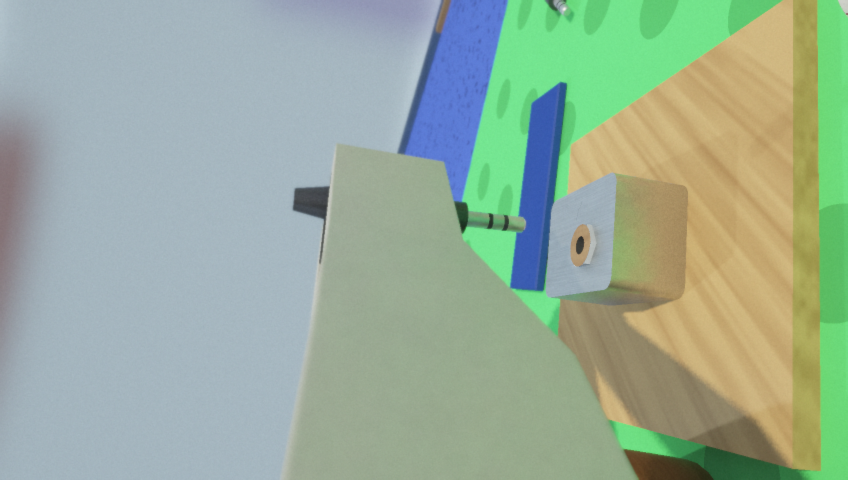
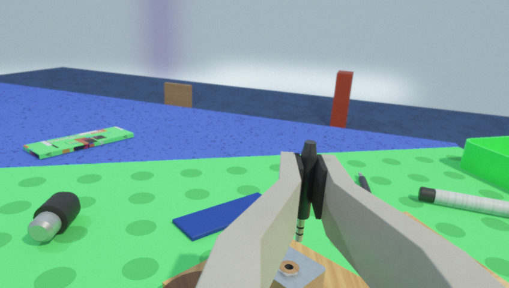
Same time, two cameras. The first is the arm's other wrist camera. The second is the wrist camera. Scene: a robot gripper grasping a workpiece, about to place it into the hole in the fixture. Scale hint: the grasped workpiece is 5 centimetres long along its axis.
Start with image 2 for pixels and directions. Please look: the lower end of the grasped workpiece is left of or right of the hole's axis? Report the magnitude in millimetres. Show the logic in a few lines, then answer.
Leading end at [298, 240], hole at [289, 266]
Gap along the axis ≈ 14.8 mm
Pushed straight in, it lands at [295, 267]
Its miss has a component of 6.6 px right
Scale that way ≈ 2.12 px/mm
Offset = 6.6 / 2.12 = 3.1 mm
Answer: Right, 3.1 mm
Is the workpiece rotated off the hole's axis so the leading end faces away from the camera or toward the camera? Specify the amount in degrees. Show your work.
If it were straight, the workpiece would be seen about 57° from end-on
It's seen about 53° from end-on
Its rear end leans 57 - 53 = 4° toward the camera, so its leading end points away from the camera
Answer: Away, 4°
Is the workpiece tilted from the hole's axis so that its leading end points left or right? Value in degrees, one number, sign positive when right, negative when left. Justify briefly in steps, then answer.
Leading end at [298, 240]
30 mm back along its center line: [305, 184]
If it were straight, that would be at [305, 181]
The difference has a component of 0.4 px right
At about 2.33 px/mm, that's 0.4 / 2.33 = 0.2 mm
Its rear end leans asin(0.2 / 30) = 0° that way
Answer: 0
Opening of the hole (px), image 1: [580, 245]
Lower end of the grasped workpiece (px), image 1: [523, 225]
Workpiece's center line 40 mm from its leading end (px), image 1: [342, 204]
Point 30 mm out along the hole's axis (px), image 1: [453, 225]
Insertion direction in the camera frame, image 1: [0.97, 0.14, 0.19]
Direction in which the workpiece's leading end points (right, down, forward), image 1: [0.97, 0.10, 0.24]
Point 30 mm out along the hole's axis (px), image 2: [294, 211]
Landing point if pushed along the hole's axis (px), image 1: [585, 234]
